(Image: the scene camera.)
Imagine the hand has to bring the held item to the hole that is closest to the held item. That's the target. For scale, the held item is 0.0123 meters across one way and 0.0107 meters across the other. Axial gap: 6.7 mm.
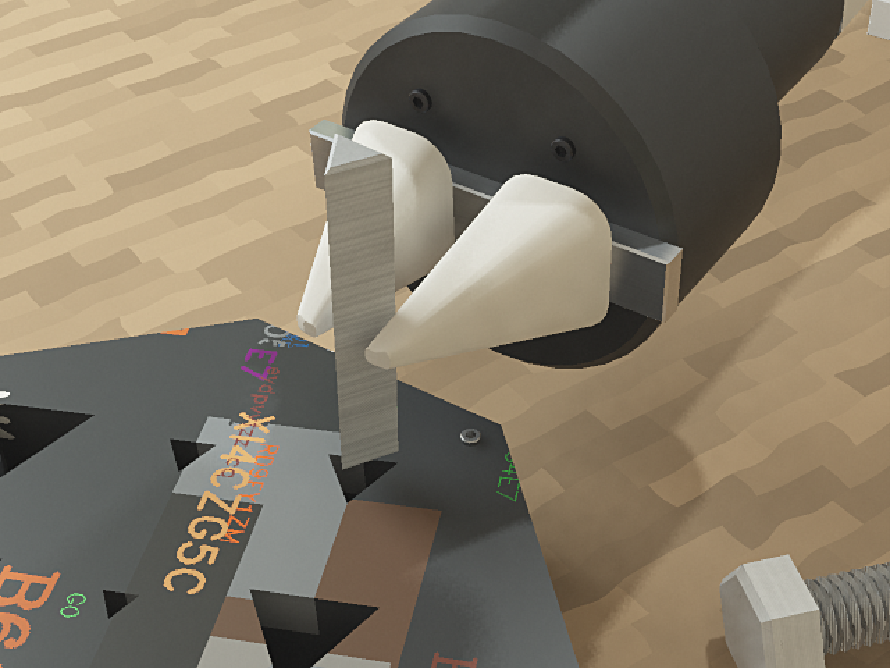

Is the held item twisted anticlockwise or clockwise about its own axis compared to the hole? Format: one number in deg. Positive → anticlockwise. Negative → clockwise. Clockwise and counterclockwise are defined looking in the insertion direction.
-23
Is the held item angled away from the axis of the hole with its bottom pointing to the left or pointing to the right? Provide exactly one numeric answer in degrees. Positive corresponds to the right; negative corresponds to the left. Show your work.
Bottom at (363, 451)
50 mm back along its center line: (355, 264)
If it were straight, that would be at (344, 255)
The difference has a component of 10.0 px to the right
At about 5.51 px/mm, that's 10.0 / 5.51 = 1.8 mm
Its back end leans asin(1.8 / 50) = 2° that way, so its bottom points to the left
Final answer: -2
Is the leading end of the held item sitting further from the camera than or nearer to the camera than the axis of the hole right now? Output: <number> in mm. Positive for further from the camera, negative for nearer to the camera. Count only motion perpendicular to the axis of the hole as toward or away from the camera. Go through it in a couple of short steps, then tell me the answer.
Bottom at (363, 451), hole at (357, 473)
Gap along the axis ≈ 6.7 mm
Pushed straight in, it lands at (366, 474)
Its miss has a component of 1.9 px nearer to the camera
Scale that way ≈ 3.43 px/mm
Offset = 1.9 / 3.43 = 0.6 mm
Final answer: -0.6
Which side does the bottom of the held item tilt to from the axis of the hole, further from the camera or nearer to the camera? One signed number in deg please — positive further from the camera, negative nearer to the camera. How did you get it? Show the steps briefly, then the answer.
Bottom at (363, 451)
50 mm back along its center line: (355, 264)
If it were straight, that would be at (344, 255)
The difference has a component of 8.6 px nearer to the camera
At about 3.31 px/mm, that's 8.6 / 3.31 = 2.6 mm
Its back end leans asin(2.6 / 50) = 3° that way, so its bottom points further from the camera
Final answer: 3
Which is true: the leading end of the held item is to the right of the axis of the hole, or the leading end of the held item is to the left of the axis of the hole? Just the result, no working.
Right
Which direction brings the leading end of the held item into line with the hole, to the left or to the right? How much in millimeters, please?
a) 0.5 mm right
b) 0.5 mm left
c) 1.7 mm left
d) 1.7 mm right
c
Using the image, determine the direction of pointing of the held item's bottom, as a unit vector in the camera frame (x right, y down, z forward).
[0.00, 0.72, 0.69]
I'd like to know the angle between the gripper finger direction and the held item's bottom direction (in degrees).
91°
